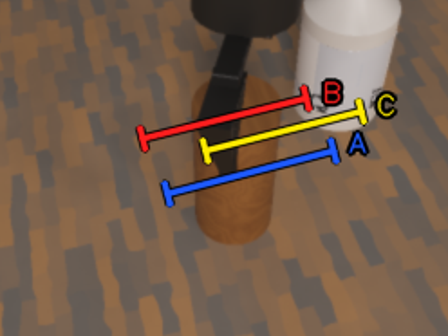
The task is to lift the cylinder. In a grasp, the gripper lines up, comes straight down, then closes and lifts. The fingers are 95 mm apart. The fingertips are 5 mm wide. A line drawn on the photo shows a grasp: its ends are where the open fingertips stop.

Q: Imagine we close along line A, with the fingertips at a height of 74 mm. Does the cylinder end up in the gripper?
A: No.
